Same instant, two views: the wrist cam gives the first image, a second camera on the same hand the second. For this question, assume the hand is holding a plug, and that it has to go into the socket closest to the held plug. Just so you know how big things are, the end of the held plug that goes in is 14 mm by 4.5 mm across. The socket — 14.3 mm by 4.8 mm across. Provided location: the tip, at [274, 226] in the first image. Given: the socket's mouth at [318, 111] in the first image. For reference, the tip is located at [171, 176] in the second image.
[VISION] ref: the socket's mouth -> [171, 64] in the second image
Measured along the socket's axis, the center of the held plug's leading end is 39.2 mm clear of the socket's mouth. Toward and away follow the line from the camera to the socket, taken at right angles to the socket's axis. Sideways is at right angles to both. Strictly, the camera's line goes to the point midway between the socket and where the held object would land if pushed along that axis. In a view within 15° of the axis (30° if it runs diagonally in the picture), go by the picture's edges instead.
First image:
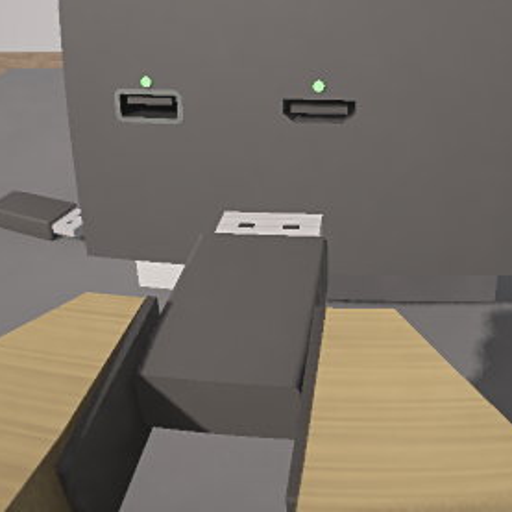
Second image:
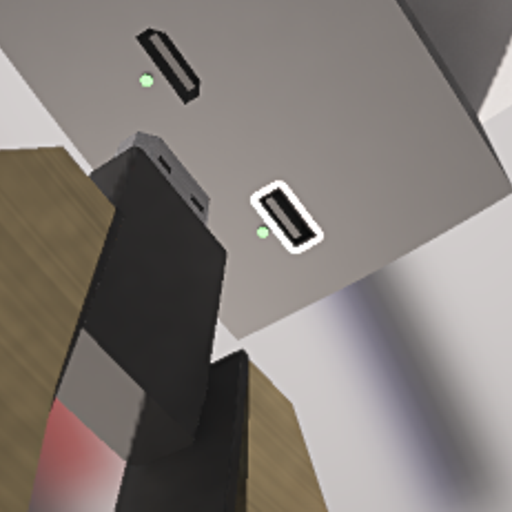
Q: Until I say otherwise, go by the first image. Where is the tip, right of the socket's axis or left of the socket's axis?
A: left
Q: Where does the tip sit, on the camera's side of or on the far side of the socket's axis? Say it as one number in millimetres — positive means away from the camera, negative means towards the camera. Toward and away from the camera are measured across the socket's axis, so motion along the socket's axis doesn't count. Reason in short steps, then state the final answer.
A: The first image: tip at [274, 226], socket at [318, 111]
The second image: tip at [171, 176], socket at [171, 64]
Let g be the gap along the axis, d the offset away from the first image's camera, and s the offset to the right in the first image
s ≈ -1.7 mm
In the first image it looks 17.6 mm out along the axis: 0.32 g + 0.95 d + 0.02 s = 17.6
In the second image it looks 12.4 mm out along the axis: 0.38 g - 0.62 d - 0.69 s = 12.4
Solving: g = 38.6 mm, d = 5.6 mm
=> 5.6
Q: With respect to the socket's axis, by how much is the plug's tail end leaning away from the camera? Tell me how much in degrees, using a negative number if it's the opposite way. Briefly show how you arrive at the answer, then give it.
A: If it were straight, the plug would be seen about 29° from end-on
It's seen about 29° from end-on
Its tail end leans 29 - 29 = 0°
=> 0
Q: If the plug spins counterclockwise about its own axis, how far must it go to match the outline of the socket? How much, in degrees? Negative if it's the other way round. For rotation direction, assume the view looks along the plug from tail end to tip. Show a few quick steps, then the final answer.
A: Across its tip, its midline runs from [226, 224] to [322, 227]
Matched to the socket, that would run from [226, 223] to [322, 228]
So it's rolled about 1° counterclockwise
=> -1
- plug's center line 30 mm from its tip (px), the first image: [234, 355]
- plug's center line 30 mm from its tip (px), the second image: [122, 333]
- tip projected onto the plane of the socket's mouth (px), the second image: [206, 64]
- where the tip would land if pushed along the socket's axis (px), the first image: [302, 134]
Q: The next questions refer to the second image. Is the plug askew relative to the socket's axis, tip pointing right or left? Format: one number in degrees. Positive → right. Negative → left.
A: 0
